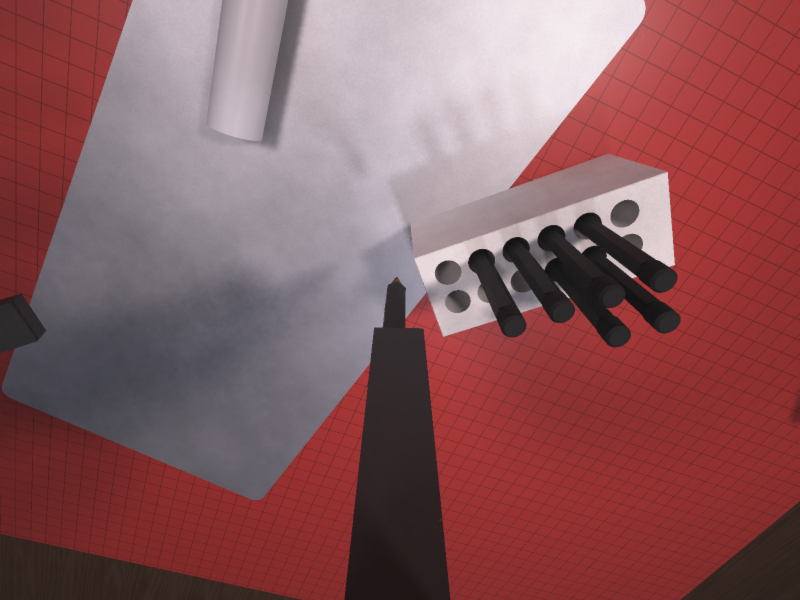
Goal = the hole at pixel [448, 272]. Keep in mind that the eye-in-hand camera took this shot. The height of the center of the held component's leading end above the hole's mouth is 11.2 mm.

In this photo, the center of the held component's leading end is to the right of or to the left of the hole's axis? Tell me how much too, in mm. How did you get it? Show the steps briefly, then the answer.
Leading end at (396, 277), hole at (448, 272)
Gap along the axis ≈ 11.2 mm
Pushed straight in, it lands at (396, 268)
Its miss has a component of 50.1 px to the left
Scale that way ≈ 2.12 px/mm
Offset = 50.1 / 2.12 = 23.6 mm
=> left, 23.6 mm
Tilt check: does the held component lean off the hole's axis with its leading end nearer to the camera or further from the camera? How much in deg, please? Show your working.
Leading end at (396, 277)
30 mm back along its center line: (394, 308)
If it were straight, that would be at (396, 309)
The difference has a component of 0.6 px nearer to the camera
At about 2.31 px/mm, that's 0.6 / 2.31 = 0.3 mm
Its rear end leans asin(0.3 / 30) = 1° that way, so its leading end points further from the camera
=> further, 1°
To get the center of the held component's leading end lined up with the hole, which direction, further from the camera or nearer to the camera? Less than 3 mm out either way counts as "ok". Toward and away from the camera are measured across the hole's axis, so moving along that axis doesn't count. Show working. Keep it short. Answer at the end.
Leading end at (396, 277), hole at (448, 272)
Gap along the axis ≈ 11.2 mm
Pushed straight in, it lands at (396, 268)
Its miss has a component of 11.6 px nearer to the camera
Scale that way ≈ 1.95 px/mm
Offset = 11.6 / 1.95 = 5.9 mm
=> further
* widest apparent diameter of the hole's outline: 27 px
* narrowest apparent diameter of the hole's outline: 24 px
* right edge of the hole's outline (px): (461, 270)
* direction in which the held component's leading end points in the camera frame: [0.02, -0.44, 0.90]
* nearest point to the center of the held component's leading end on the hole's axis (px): (450, 282)
